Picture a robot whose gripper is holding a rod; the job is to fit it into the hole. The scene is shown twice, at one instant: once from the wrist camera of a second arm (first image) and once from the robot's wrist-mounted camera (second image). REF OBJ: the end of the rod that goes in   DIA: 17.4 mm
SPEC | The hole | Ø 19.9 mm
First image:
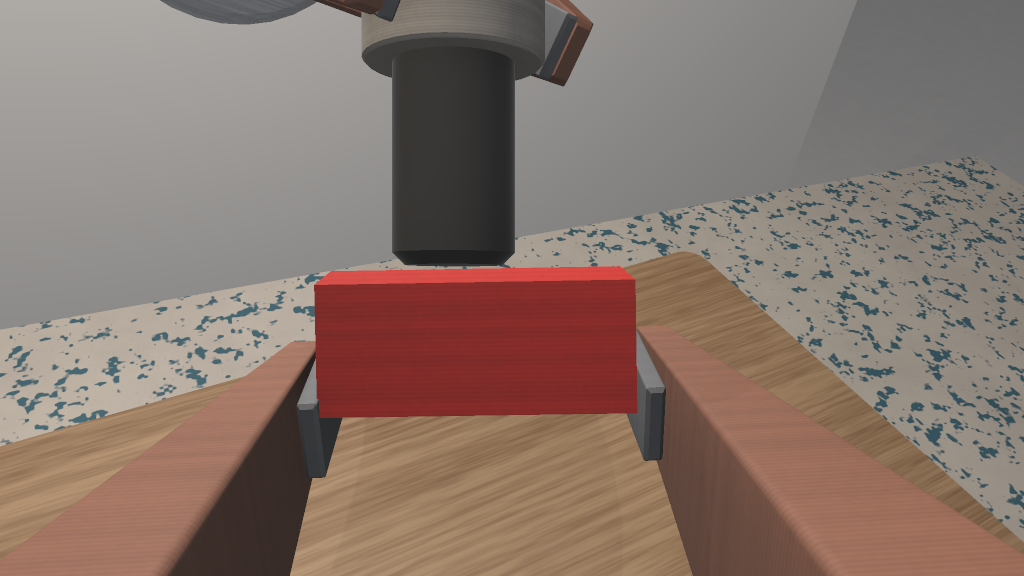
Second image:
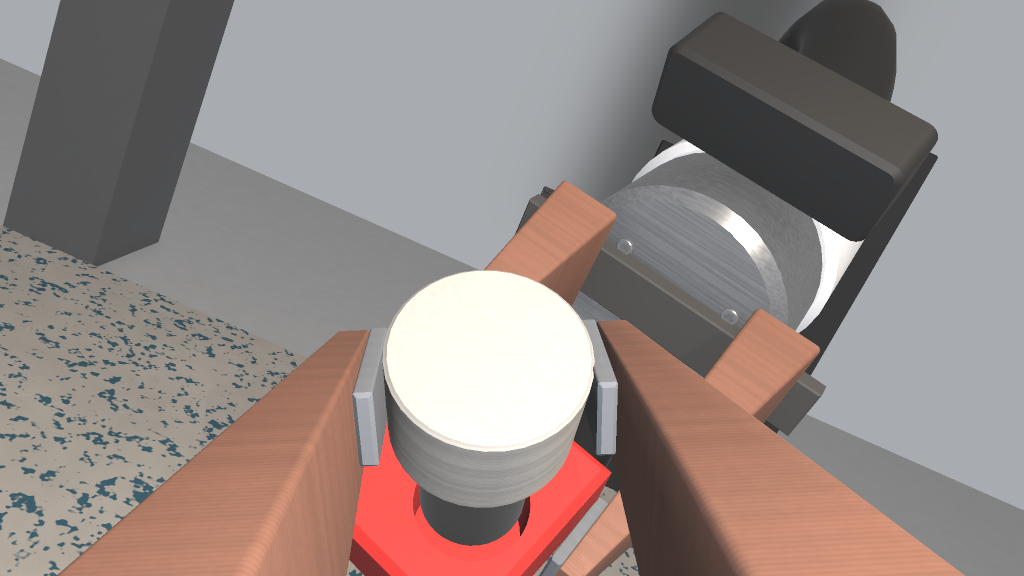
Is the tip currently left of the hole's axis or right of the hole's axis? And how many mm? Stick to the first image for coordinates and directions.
right, 0.4 mm

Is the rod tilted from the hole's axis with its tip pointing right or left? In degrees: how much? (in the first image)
left, 1 degree

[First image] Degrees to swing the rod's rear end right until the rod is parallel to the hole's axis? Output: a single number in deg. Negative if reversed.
-1

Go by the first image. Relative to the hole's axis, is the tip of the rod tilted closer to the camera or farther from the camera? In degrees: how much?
closer, 1 degree

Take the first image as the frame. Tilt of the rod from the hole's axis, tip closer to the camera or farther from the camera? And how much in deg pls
closer, 1 degree
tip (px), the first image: (453, 265)
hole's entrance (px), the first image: (451, 270)
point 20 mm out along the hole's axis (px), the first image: (448, 129)
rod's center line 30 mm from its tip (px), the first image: (454, 54)
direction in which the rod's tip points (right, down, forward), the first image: [0.00, 1.00, 0.00]
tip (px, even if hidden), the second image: (471, 497)
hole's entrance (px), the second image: (472, 501)
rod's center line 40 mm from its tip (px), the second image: (486, 378)
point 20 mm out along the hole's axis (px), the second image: (482, 451)
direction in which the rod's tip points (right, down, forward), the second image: [-0.10, 0.59, 0.80]
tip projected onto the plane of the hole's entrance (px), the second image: (471, 499)
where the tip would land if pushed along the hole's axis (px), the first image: (453, 270)

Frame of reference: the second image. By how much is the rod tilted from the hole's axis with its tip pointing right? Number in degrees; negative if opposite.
1

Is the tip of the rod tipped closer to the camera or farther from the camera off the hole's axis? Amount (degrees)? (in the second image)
0 degrees

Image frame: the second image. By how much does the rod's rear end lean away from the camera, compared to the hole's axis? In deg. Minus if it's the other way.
0
